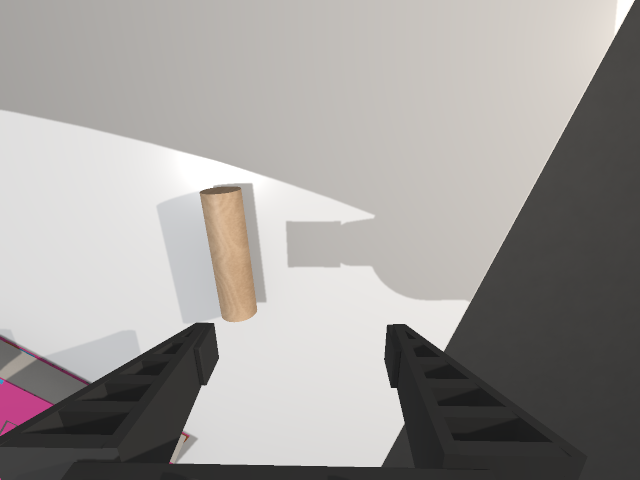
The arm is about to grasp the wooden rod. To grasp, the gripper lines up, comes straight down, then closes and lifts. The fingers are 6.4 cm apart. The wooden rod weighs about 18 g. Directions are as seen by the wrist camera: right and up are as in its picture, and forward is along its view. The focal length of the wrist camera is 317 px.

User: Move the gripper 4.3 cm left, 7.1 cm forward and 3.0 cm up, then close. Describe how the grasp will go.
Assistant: It's held firmly, and lifts cleanly.
